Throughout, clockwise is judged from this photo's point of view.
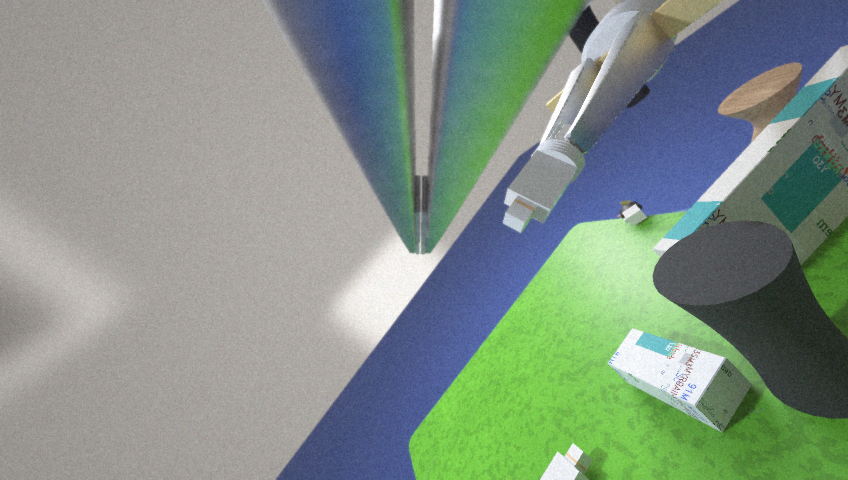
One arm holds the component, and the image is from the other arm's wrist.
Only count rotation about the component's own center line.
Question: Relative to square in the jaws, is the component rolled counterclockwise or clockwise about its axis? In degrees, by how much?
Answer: Counterclockwise, 30 deg
